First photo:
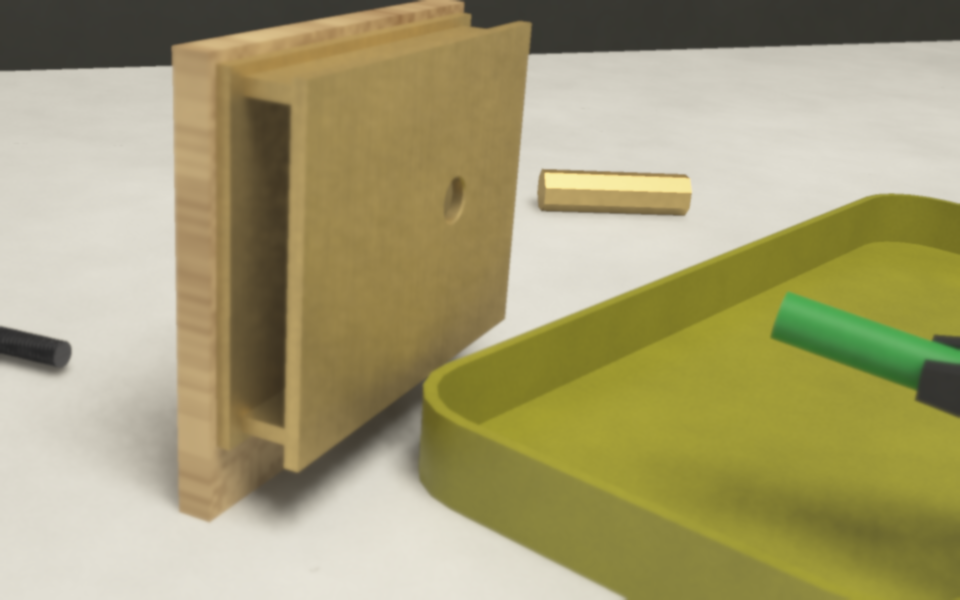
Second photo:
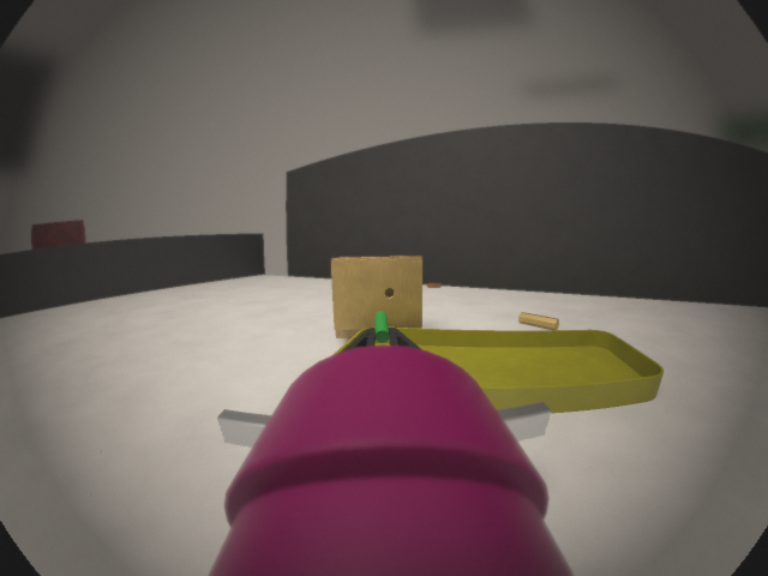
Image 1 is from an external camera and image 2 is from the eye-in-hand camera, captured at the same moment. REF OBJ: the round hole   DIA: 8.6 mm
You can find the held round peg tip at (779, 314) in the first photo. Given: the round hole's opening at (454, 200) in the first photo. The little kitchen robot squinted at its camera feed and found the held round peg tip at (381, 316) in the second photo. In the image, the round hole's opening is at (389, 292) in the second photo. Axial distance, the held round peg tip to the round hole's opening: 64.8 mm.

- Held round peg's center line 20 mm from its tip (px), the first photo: (898, 357)
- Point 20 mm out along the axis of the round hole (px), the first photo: (552, 220)
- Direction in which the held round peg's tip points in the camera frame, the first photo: [-0.89, -0.34, 0.31]
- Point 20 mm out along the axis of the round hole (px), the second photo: (390, 296)
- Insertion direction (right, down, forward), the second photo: [-0.02, -0.14, 0.99]
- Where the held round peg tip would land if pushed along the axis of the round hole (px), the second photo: (380, 299)
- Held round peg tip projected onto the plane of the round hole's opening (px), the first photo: (433, 238)
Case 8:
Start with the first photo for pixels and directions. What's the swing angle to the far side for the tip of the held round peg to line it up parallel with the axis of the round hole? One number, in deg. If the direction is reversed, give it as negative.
3.5
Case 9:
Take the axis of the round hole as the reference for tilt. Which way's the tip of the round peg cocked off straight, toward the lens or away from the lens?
Toward
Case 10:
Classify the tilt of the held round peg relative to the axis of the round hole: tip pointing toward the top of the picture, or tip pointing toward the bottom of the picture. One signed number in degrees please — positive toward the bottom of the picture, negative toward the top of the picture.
-7.2
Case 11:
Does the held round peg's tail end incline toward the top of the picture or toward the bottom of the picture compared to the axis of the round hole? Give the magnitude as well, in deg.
Down, 7.2 degrees
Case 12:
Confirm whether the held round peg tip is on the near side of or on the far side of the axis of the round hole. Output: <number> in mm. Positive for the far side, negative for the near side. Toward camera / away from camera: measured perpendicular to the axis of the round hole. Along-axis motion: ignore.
-6
